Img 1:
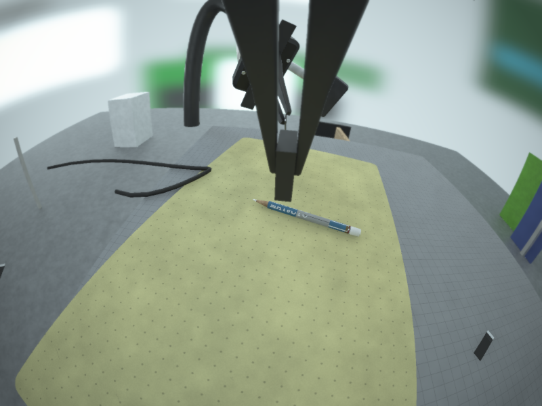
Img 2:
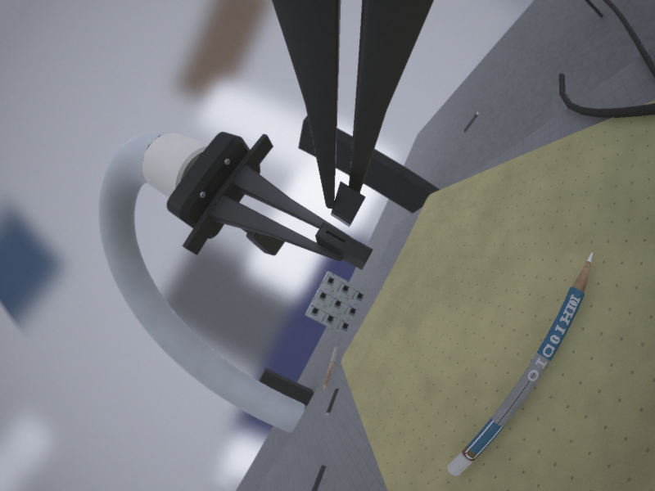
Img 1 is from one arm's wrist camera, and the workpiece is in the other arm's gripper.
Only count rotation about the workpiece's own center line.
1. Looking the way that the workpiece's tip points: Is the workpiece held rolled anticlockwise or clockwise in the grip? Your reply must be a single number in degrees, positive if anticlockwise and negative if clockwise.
-27

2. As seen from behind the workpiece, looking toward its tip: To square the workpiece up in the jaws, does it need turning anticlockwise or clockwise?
Anticlockwise

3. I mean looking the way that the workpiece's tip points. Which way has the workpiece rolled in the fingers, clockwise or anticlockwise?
Clockwise

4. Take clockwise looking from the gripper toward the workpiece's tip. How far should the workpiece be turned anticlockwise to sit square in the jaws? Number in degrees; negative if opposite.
27
